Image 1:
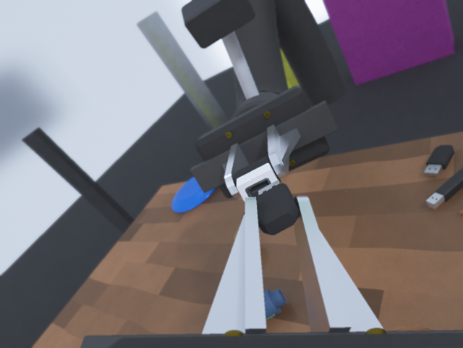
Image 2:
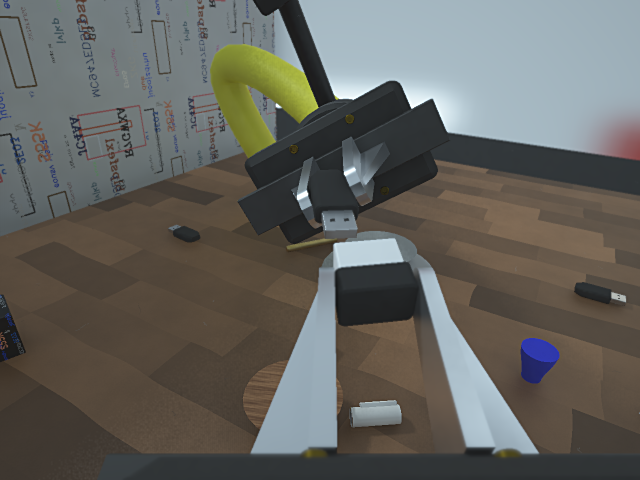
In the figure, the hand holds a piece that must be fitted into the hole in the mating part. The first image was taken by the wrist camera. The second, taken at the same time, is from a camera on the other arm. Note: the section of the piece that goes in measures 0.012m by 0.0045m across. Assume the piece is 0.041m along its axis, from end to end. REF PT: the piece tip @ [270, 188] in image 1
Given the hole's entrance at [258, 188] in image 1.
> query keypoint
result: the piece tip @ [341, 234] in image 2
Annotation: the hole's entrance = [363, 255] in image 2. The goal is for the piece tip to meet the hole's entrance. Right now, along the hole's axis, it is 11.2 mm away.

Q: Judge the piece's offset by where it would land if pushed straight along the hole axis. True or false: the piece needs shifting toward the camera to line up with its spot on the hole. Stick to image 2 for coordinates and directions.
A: False
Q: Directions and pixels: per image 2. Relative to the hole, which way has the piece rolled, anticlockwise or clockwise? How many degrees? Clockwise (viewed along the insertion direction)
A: Anticlockwise, 3 degrees
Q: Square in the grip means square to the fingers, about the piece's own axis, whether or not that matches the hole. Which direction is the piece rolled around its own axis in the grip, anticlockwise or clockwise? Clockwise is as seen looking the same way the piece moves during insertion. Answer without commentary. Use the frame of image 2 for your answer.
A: Anticlockwise
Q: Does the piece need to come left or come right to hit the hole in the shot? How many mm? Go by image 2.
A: Right, 6.0 mm
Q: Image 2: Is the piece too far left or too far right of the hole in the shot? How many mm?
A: Left, 6.0 mm
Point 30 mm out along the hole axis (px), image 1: [262, 210]
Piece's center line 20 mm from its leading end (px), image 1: [274, 203]
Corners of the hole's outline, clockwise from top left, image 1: [246, 189], [266, 179], [271, 187], [251, 197]
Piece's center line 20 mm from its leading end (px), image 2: [334, 202]
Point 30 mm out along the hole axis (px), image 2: [349, 205]
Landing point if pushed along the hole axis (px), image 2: [345, 254]
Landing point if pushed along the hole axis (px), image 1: [268, 181]
